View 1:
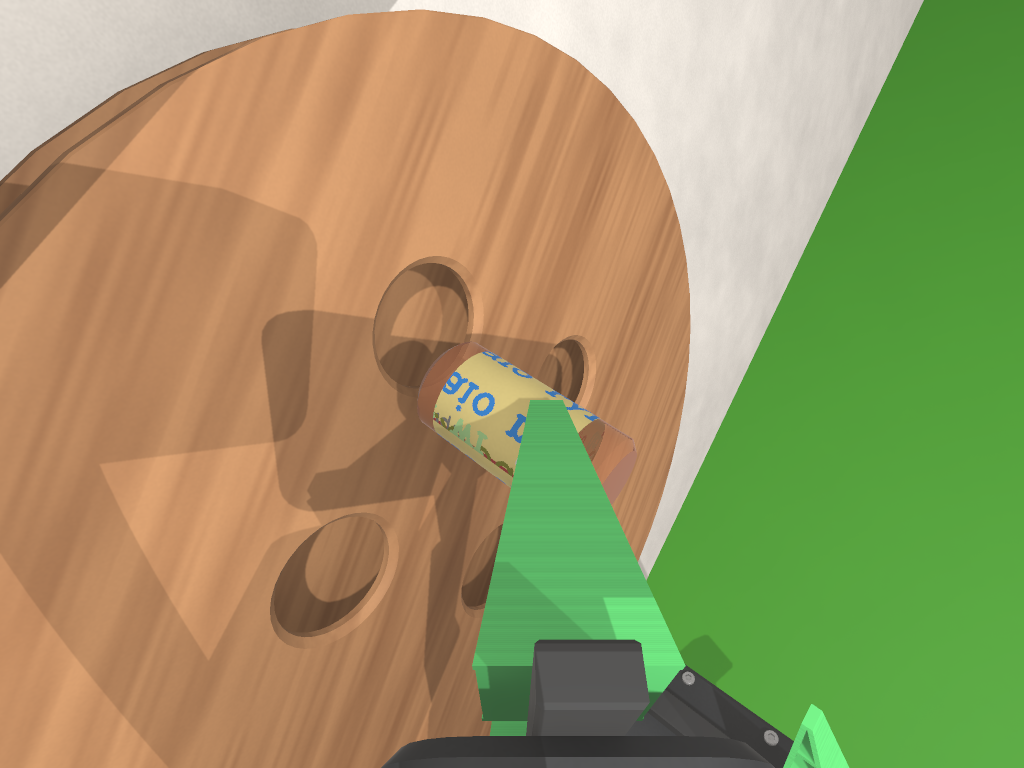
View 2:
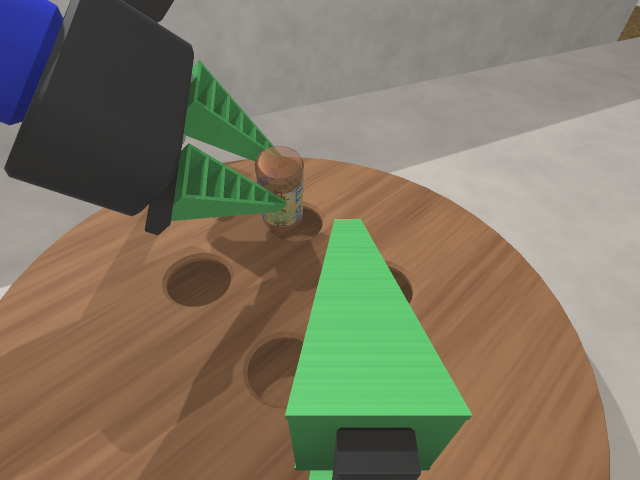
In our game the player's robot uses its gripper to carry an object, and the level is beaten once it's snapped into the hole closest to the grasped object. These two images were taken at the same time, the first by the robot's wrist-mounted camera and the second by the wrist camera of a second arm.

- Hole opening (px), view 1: (433, 328)
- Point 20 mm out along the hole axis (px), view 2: (296, 195)

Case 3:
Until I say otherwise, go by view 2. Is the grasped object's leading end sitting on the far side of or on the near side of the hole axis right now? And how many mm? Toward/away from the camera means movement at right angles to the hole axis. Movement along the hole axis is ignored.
Near side, 8 mm

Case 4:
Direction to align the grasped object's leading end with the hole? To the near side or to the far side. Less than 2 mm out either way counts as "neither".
Far side
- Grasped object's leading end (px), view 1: (447, 380)

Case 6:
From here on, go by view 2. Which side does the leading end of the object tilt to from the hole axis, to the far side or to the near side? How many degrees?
Far side, 16°

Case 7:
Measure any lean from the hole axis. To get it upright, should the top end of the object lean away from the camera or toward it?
away
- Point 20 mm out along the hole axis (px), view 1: (487, 346)
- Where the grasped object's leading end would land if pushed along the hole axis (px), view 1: (419, 369)
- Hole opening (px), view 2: (295, 220)
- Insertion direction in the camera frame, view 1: [-0.74, -0.27, 0.62]
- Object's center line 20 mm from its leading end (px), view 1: (507, 421)
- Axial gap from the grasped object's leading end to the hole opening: 11 mm
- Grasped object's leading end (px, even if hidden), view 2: (282, 215)
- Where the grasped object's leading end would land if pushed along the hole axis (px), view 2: (282, 228)
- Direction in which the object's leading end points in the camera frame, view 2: [-0.05, 0.48, 0.88]
